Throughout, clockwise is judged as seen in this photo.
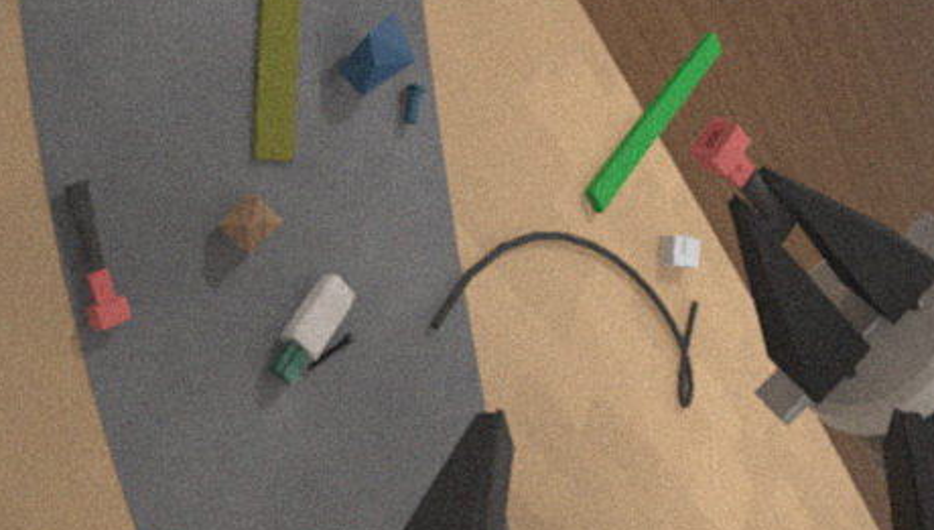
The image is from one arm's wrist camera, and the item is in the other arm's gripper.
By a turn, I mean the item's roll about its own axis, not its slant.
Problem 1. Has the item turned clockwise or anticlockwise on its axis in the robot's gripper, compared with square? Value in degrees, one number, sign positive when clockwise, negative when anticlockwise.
-12
